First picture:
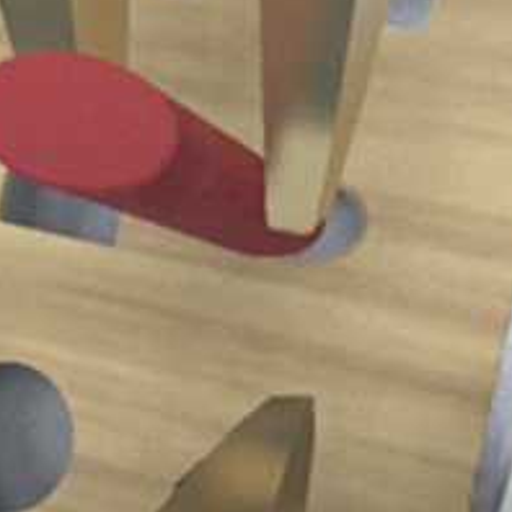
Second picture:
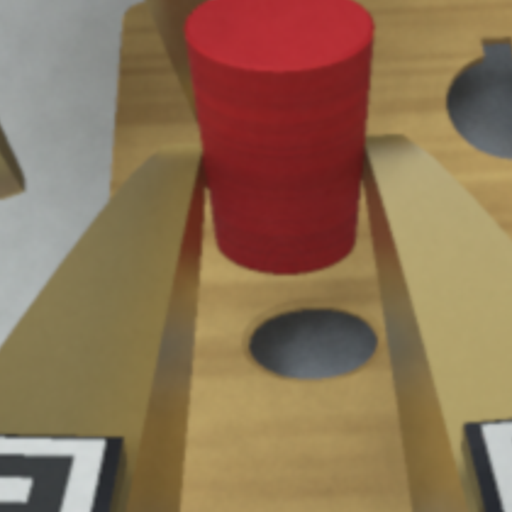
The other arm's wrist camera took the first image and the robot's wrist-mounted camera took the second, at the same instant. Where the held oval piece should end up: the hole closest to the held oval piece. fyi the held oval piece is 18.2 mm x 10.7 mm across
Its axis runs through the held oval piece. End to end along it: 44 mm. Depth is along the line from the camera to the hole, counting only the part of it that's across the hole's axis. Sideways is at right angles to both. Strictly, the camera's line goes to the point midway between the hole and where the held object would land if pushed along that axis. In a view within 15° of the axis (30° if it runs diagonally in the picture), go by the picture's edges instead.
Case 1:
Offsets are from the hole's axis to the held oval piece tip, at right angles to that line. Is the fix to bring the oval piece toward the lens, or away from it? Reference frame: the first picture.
Away from the lens, 4.0 mm.
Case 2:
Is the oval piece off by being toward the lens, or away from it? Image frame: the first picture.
Toward the lens, 4.0 mm.
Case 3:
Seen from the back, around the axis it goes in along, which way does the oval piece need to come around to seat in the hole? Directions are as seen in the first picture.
Counterclockwise
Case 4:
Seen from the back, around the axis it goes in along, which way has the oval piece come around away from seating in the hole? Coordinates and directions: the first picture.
Clockwise
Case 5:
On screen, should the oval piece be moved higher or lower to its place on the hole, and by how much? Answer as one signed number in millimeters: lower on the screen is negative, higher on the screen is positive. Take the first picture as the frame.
+1.7 mm
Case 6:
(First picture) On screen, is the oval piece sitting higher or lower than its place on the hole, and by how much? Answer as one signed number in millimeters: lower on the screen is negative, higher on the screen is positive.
-1.7 mm
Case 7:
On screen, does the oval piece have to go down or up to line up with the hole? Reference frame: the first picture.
Up
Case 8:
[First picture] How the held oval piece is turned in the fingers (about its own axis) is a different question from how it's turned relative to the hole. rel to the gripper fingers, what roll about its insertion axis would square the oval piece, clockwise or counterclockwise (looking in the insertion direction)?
counterclockwise
